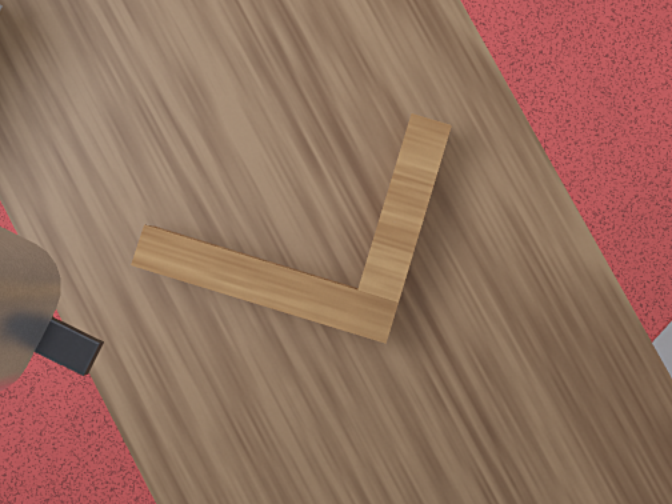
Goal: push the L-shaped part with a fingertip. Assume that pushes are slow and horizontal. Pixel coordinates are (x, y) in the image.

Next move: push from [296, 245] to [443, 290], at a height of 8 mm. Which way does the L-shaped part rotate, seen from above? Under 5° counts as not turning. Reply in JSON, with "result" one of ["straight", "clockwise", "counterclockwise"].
{"result": "straight"}

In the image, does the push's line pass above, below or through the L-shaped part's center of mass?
Through it

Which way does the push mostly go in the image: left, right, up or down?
right
